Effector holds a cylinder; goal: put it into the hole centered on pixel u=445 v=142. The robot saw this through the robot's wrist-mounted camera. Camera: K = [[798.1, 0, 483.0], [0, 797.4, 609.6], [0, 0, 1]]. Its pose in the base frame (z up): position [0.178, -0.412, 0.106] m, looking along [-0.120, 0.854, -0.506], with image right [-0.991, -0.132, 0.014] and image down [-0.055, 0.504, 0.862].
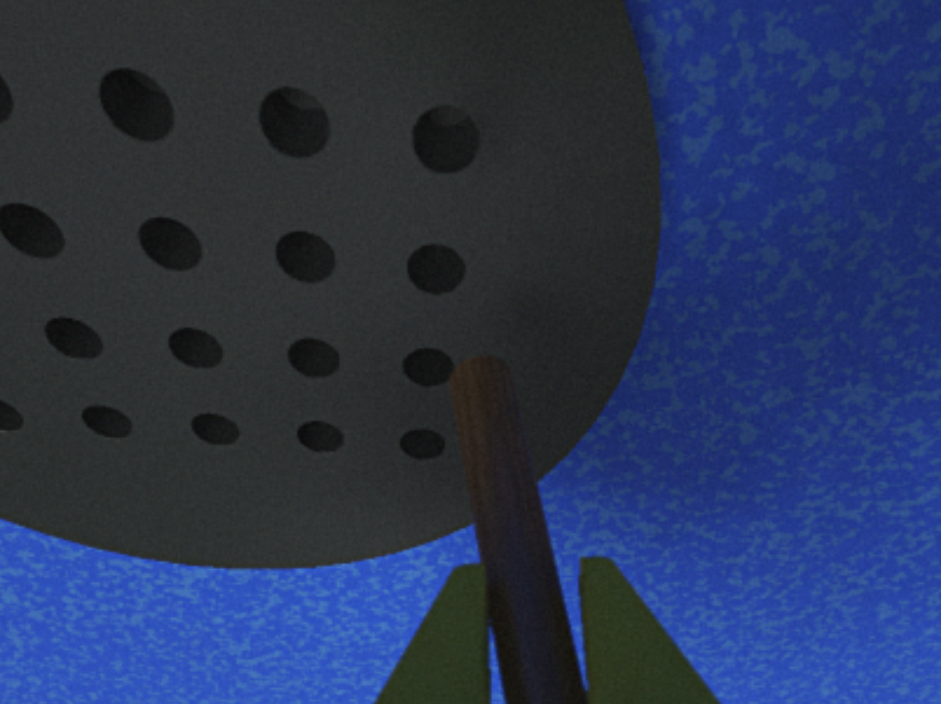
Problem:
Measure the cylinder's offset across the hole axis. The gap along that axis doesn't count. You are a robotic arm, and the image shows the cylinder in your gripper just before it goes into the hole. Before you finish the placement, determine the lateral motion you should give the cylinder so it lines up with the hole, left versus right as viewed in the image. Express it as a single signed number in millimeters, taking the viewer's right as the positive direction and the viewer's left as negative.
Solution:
-4.0 mm

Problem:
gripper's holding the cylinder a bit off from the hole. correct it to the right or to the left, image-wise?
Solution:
to the left

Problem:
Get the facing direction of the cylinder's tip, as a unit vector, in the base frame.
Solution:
[0.13, 0.03, -0.99]

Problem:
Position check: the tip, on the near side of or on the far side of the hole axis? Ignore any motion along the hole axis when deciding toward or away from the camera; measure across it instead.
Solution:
Far side

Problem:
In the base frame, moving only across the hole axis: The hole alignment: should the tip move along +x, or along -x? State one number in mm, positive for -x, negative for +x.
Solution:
-5.4

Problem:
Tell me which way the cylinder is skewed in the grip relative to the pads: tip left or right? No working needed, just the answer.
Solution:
Left

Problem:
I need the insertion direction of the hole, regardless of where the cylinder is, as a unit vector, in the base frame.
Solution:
[0.00, 0.00, -1.00]

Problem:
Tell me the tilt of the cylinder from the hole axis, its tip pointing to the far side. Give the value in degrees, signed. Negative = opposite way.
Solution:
1

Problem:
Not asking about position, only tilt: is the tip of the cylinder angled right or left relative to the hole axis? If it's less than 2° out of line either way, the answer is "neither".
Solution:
Left

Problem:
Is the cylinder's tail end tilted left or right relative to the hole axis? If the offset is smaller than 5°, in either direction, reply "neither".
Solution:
Right

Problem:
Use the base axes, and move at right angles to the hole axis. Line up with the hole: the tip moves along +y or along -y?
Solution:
-y

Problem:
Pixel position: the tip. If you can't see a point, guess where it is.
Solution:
(480, 378)

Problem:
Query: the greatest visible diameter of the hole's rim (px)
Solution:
68

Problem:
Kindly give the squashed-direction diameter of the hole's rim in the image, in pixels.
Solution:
65

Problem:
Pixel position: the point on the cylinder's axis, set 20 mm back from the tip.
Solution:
(507, 514)

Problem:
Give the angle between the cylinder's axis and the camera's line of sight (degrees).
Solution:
43

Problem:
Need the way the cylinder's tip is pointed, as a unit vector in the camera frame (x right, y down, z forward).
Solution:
[-0.14, -0.84, 0.52]

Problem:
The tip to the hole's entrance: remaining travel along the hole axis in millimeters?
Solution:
24.3 mm

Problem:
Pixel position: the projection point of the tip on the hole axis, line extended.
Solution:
(443, 278)

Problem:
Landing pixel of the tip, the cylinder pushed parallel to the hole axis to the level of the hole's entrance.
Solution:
(478, 245)
